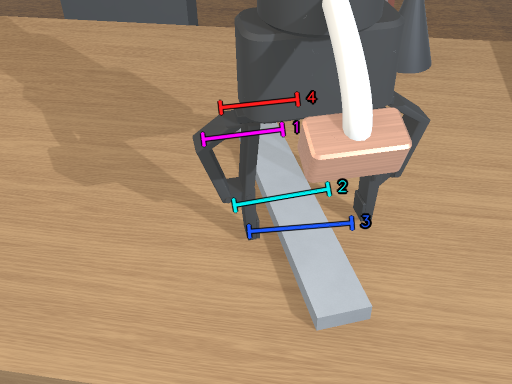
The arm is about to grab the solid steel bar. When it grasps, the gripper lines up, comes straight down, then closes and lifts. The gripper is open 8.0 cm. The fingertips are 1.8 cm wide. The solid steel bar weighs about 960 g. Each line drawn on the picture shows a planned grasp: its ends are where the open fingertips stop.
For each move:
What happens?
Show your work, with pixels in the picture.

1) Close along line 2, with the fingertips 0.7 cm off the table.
Open fingertips: [234, 205] and [328, 189]
Way in: clear.
The fingers overlap it by 0.6 cm from their tips.
Width at the pads: 3.7 cm
Once gripped, the pads press on it head-on.
Weight: about 960 g
Center of mass: [287, 195], 0.1 cm horizontally from the middle of where it's gripped
The pads can hold that.
Answer: It's held firmly, and lifts cleanly.
